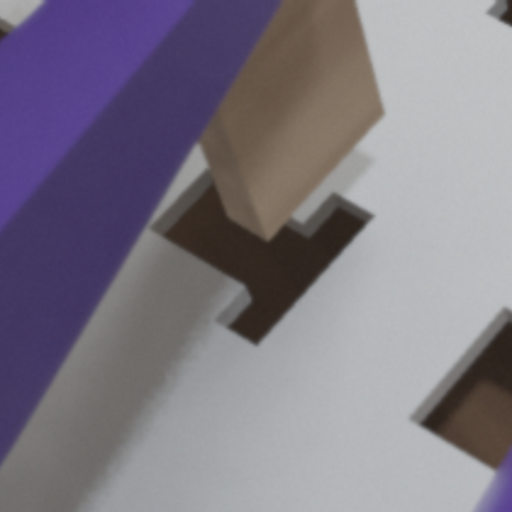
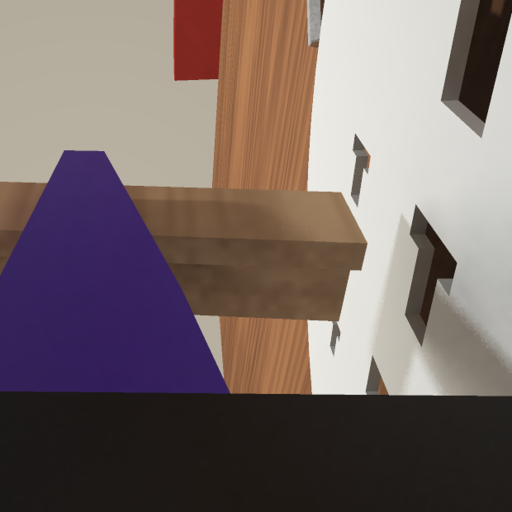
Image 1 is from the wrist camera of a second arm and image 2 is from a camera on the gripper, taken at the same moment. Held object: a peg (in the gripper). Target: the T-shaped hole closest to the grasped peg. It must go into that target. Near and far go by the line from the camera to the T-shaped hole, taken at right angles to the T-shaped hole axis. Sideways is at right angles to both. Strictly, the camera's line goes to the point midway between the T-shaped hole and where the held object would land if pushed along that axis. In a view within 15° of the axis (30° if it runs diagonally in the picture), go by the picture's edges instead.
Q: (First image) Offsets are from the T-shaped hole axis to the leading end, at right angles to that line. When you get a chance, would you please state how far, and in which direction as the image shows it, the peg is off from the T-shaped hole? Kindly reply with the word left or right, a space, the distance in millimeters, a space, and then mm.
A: right 4.9 mm

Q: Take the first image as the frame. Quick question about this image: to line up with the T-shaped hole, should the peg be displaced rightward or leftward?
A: It should be displaced leftward.

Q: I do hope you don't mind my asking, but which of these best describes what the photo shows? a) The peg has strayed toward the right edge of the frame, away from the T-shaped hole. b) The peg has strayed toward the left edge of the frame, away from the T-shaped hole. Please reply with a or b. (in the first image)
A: a

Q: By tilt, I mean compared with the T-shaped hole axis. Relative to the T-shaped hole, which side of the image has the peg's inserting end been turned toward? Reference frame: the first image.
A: Left

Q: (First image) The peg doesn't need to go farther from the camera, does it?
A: No, it doesn't.

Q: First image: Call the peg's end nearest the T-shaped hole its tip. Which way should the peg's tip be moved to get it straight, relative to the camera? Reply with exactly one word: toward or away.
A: toward
